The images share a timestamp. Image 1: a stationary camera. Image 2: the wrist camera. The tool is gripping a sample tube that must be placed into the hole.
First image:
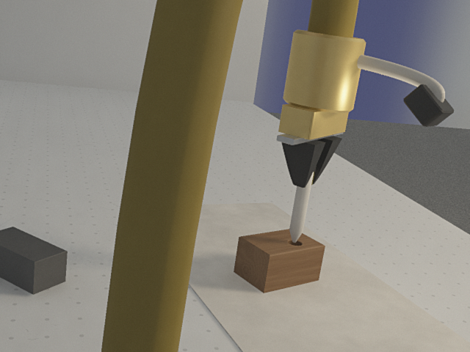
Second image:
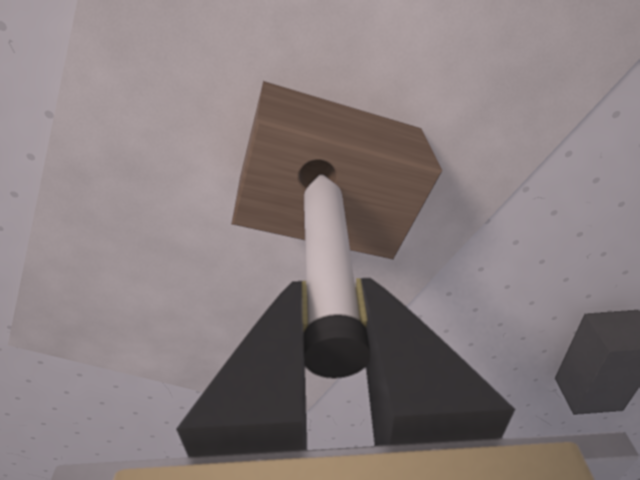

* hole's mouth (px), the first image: (294,242)
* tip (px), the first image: (294,241)
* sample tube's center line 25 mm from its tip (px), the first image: (297,221)
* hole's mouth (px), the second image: (317,176)
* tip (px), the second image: (321,179)
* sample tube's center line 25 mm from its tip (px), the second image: (324,212)
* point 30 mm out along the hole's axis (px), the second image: (320,217)
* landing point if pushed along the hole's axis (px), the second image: (321,177)
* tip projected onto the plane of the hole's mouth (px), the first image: (293,242)
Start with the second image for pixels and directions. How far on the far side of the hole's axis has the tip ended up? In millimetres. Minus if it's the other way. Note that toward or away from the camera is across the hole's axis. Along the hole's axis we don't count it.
+0.6
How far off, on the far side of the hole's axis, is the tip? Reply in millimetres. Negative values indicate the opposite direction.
+0.6
